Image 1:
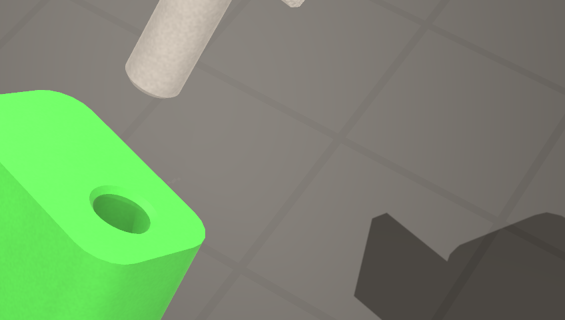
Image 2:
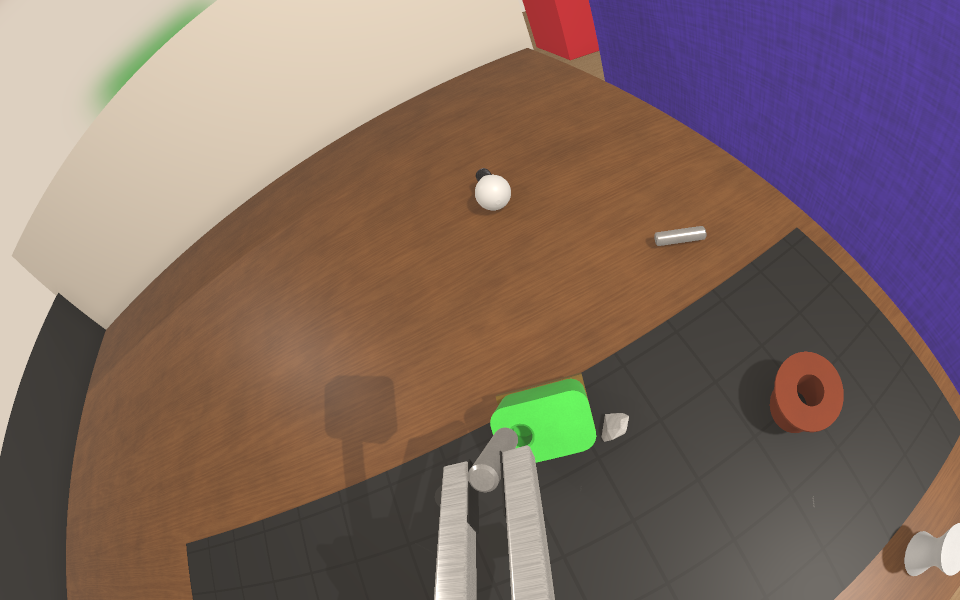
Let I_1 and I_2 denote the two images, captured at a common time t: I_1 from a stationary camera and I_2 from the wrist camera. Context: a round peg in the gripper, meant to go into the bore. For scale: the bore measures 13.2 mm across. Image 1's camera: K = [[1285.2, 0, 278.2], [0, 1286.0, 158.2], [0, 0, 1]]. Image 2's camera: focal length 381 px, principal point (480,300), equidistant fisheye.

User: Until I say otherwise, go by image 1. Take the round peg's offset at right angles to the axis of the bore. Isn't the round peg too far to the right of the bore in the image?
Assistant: No
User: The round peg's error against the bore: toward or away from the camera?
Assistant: Toward
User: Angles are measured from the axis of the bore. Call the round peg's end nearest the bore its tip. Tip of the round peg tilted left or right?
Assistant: Left
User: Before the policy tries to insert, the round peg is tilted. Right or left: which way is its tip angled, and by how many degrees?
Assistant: Left, 2.7 degrees
